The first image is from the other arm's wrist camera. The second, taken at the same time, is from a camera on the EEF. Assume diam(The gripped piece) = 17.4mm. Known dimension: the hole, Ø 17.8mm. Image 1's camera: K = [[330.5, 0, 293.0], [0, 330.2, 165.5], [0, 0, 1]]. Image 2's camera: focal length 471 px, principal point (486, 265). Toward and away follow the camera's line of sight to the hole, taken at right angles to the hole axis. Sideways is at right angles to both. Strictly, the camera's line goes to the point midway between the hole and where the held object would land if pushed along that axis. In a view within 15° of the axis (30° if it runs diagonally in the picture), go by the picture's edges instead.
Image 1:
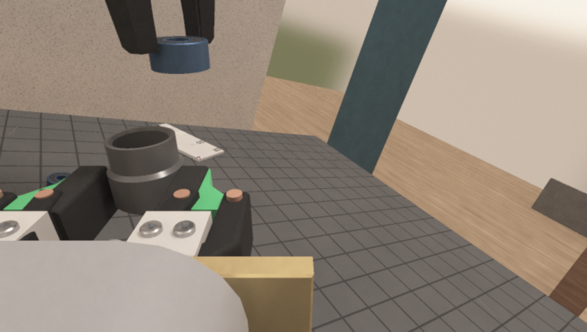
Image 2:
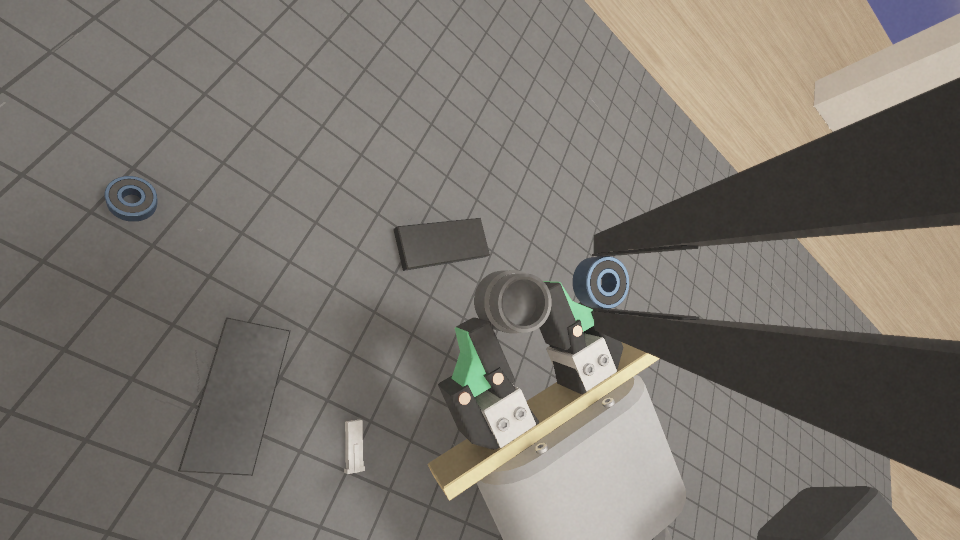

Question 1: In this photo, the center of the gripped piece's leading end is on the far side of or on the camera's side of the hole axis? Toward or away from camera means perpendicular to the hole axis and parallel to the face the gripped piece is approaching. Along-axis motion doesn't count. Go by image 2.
far side
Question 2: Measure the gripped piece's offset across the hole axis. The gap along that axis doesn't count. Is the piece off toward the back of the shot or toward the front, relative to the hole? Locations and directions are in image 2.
Toward the back
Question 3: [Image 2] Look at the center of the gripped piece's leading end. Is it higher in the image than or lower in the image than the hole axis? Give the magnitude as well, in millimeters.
8.5 mm higher
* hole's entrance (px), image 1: (140, 136)
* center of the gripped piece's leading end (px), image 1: (181, 67)
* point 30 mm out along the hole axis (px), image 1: (119, 42)
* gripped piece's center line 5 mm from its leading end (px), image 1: (179, 50)
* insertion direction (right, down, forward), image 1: [0.00, 0.90, 0.45]
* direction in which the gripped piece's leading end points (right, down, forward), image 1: [-0.03, 0.88, 0.47]
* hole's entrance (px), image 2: (525, 302)
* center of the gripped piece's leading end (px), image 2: (593, 282)
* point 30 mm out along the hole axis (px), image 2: (566, 306)
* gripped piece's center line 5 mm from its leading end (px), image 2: (602, 282)
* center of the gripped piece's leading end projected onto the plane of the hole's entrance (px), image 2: (560, 282)
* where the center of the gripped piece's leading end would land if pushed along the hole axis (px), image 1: (191, 136)
